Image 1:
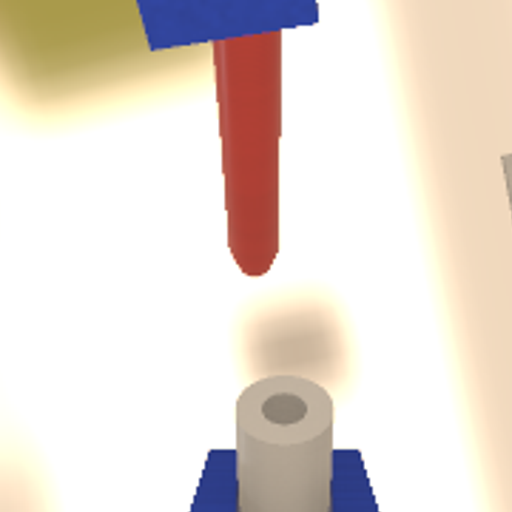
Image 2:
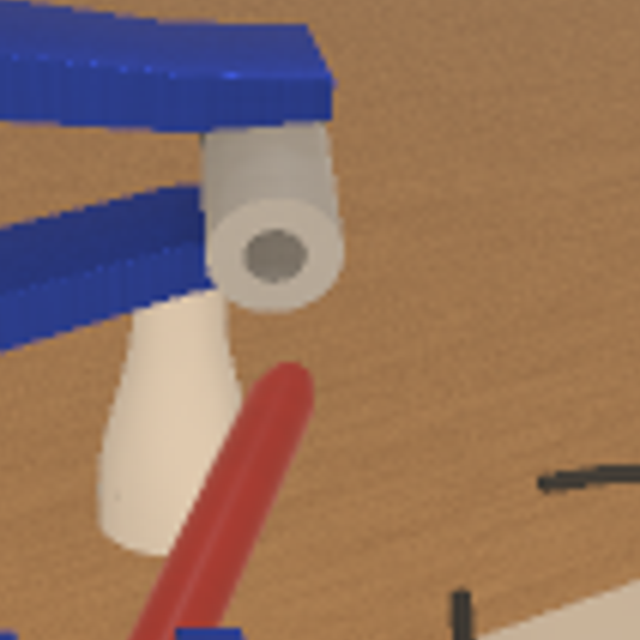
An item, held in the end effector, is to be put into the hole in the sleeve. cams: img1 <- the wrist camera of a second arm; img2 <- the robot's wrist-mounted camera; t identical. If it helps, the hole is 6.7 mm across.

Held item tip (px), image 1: [254, 263]
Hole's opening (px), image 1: [284, 408]
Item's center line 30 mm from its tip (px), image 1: [248, 85]
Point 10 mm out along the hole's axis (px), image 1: [284, 357]
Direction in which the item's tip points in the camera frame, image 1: [-0.01, 0.49, 0.87]
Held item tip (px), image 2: [291, 380]
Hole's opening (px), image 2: [275, 256]
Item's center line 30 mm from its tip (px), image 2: [193, 591]
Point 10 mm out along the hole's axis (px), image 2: [280, 312]
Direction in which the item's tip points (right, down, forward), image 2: [0.33, -0.62, 0.71]
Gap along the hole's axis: 26.0 mm
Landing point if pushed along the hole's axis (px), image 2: [275, 226]
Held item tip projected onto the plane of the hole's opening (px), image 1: [258, 409]
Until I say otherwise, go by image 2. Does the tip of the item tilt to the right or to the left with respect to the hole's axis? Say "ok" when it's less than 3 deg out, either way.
Right
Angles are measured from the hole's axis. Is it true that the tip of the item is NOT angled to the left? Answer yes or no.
yes
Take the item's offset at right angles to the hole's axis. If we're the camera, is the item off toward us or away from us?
toward us
